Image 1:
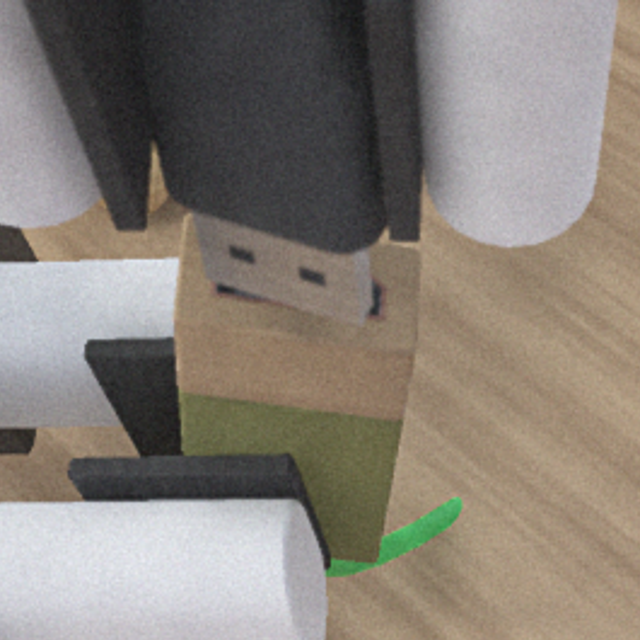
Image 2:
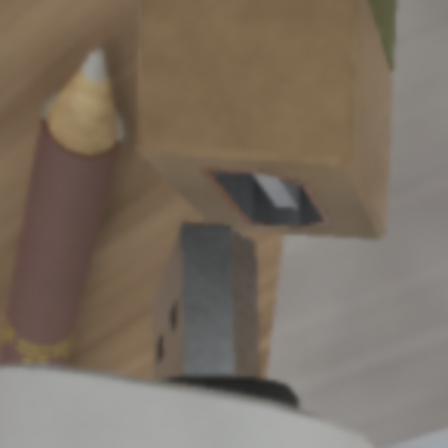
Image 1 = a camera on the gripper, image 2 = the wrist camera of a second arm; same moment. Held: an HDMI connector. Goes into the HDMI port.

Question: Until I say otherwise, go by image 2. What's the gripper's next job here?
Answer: Swing the HDMI connector's back end 4° left and 10° farther from the camera, pivoting on its tip. Twist it 19° counterclockwise, as seen from its back end. Shift the HDMI connector 4 mm right. Then slide it straight in.
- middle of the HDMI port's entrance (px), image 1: (300, 281)
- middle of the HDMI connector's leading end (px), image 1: (294, 286)
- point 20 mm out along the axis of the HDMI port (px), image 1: (310, 97)
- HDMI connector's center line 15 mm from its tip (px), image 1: (271, 131)
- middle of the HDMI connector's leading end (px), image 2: (204, 264)
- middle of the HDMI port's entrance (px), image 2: (272, 200)
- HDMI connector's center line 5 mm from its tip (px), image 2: (206, 347)
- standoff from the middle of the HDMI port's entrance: 4 mm
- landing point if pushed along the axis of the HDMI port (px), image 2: (206, 195)
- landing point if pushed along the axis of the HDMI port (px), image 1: (292, 317)
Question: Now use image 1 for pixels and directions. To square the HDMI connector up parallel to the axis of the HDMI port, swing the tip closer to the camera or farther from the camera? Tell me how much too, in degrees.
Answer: 6° farther
